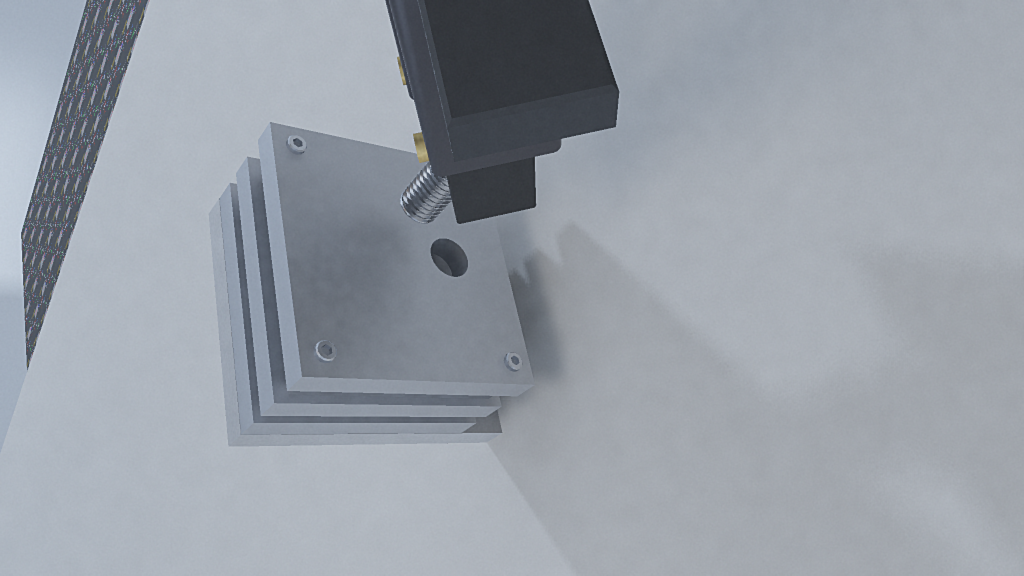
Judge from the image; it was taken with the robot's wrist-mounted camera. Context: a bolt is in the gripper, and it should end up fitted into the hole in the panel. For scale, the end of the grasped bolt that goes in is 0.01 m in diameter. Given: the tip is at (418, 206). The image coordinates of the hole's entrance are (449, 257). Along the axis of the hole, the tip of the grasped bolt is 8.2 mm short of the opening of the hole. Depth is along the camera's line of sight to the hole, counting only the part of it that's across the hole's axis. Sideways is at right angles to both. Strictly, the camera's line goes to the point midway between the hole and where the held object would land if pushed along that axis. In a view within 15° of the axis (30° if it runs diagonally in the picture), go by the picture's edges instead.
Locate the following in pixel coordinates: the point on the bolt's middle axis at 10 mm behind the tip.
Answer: (439, 182)

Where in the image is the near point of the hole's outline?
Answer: (438, 268)

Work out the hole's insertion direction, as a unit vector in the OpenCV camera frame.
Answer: [-0.57, 0.46, 0.68]

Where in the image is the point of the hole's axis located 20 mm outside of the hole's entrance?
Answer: (495, 214)

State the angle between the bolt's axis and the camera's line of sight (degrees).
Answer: 44.7°

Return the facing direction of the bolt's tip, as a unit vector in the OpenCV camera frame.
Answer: [-0.54, 0.46, 0.70]

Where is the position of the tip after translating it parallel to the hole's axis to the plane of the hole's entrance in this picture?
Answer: (400, 224)

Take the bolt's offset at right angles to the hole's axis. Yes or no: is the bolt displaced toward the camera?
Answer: Yes

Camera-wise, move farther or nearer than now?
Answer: Farther

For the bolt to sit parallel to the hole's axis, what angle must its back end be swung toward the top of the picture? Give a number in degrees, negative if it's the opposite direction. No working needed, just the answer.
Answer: -1.5
